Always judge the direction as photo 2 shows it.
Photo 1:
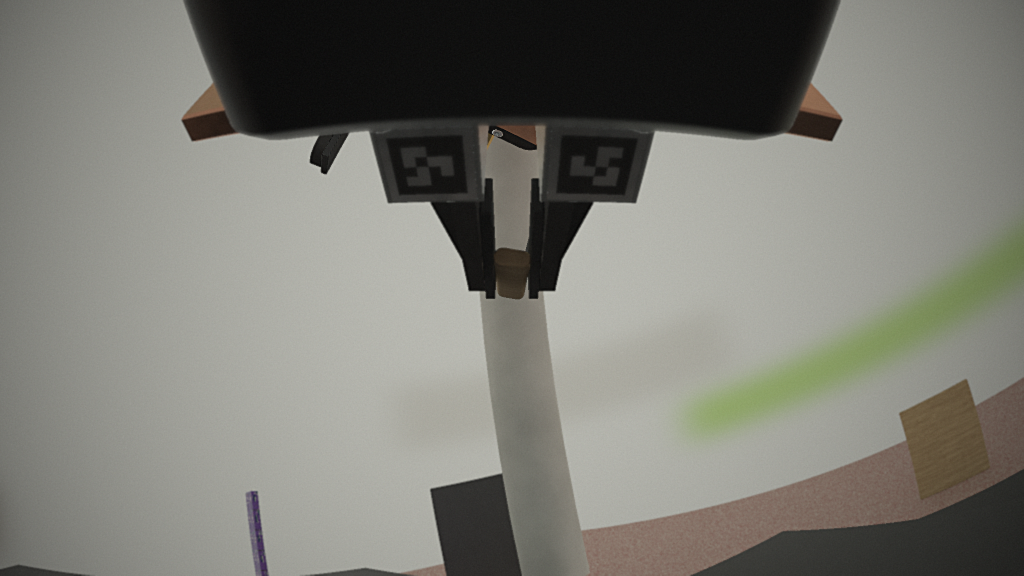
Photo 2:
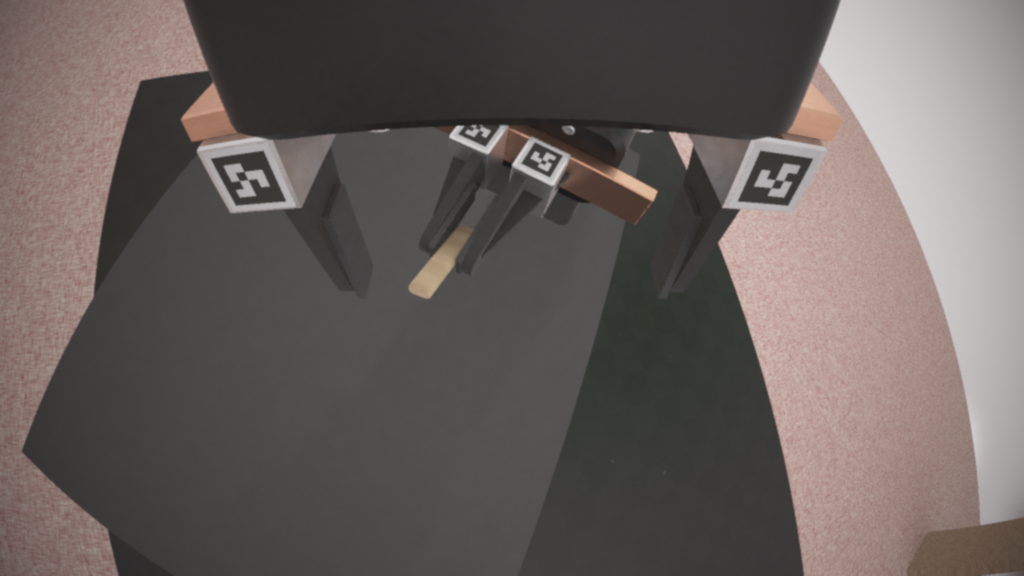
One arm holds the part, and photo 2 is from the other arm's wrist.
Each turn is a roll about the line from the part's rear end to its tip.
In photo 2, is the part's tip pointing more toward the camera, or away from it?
toward
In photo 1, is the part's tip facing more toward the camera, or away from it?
away
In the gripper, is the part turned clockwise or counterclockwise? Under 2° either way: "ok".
counterclockwise
